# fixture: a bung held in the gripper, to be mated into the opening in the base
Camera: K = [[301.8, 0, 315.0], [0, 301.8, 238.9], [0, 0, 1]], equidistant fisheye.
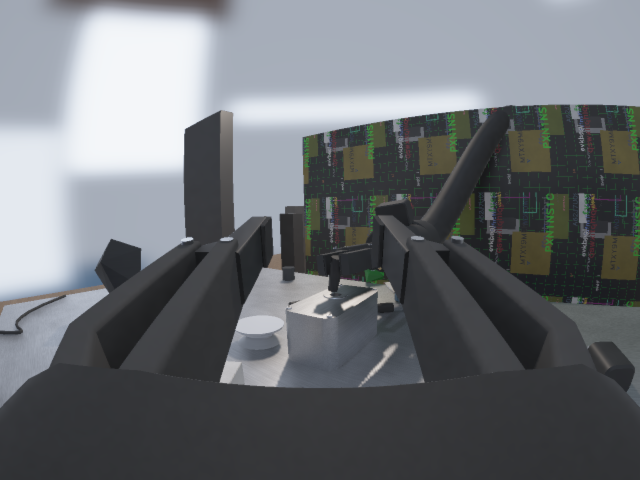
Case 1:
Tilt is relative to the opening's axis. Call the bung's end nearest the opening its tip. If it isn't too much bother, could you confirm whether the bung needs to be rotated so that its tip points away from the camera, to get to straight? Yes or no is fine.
No
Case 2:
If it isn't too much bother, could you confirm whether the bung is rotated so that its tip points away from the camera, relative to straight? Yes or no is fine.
Yes
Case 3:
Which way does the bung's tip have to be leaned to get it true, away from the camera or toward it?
Toward
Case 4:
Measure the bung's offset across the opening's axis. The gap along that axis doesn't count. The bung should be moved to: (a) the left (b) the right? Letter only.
b
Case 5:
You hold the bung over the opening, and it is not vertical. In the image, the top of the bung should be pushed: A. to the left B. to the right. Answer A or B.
A
